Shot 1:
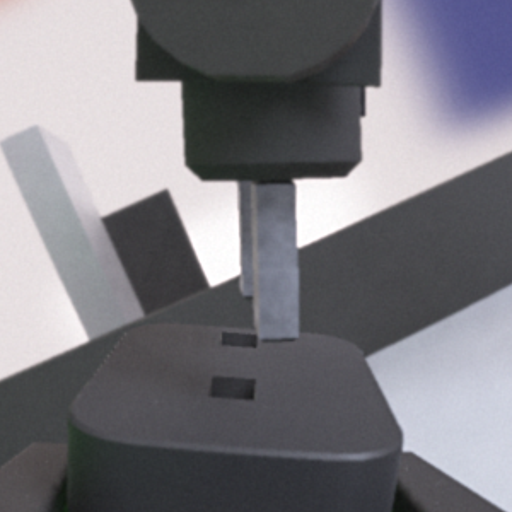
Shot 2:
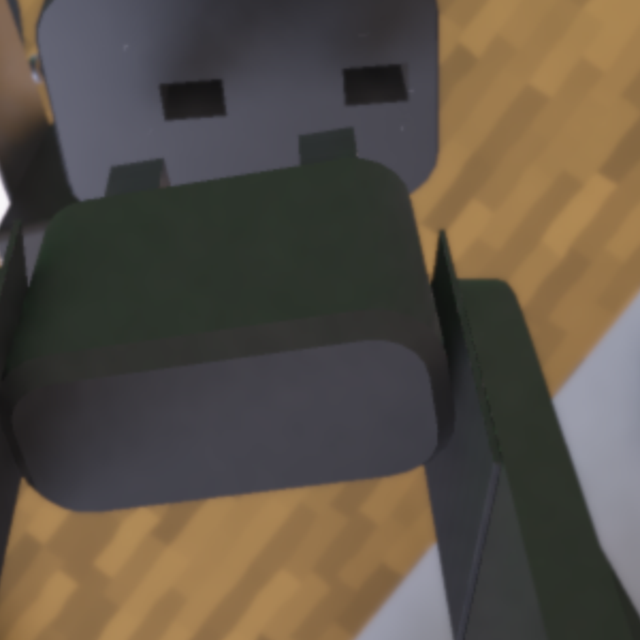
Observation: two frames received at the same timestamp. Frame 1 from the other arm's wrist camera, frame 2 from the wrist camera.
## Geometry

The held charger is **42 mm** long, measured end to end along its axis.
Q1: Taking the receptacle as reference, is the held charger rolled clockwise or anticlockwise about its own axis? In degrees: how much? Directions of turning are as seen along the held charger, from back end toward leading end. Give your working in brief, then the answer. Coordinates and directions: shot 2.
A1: Across its leading end, its midline runs from (115, 178) to (355, 139)
Matched to the receptacle, that would run from (113, 168) to (356, 149)
So it's rolled about 6° anticlockwise
=> anticlockwise, 6°

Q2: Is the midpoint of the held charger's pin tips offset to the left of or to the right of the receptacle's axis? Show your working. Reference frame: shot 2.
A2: Leading end at (233, 159), receptacle at (283, 92)
Gap along the axis ≈ 8.3 mm
Pushed straight in, it lands at (234, 118)
Its miss has a component of 50.1 px to the left
Scale that way ≈ 8.27 px/mm
Offset = 50.1 / 8.27 = 6.1 mm
=> left

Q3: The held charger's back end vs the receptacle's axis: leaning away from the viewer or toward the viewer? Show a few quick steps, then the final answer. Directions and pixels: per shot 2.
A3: If it were straight, the held charger would be seen about 37° from end-on
It's seen about 31° from end-on
Its back end leans 37 - 31 = 6° toward the viewer, so its leading end points away from the viewer
=> toward

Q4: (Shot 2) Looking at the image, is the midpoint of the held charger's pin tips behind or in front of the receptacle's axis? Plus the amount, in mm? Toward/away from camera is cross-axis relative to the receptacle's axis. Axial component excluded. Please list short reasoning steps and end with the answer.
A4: Shot 2: leading end at (233, 159), receptacle at (283, 92)
Shot 1: leading end at (264, 312), receptacle at (236, 360)
Let g be the gap along the axis, d the offset away from shot 2's camera, and s the offset to the right in shot 2
s ≈ -6.1 mm
In shot 2 it looks 7.3 mm out along the axis: 0.55 g + 0.84 d + 0.04 s = 7.3
In shot 1 it looks 6.1 mm out along the axis: 0.96 g - 0.02 d + 0.29 s = 6.1
Solving: g = 8.3 mm, d = 3.6 mm
=> behind, 3.6 mm

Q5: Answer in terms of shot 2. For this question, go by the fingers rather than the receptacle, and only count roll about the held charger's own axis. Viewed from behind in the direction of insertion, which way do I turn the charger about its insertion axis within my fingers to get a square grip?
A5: Clockwise

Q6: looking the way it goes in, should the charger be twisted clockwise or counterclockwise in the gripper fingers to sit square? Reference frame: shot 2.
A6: clockwise
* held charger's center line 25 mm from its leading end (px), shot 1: (258, 105)
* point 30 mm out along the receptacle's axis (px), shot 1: (250, 133)
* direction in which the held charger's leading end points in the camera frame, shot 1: [0.04, 0.98, 0.17]
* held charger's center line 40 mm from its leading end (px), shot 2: (224, 411)
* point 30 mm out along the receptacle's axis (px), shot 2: (293, 262)
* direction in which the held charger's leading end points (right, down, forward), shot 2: [0.04, -0.46, 0.89]
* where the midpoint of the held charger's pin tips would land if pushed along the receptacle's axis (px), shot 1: (259, 377)
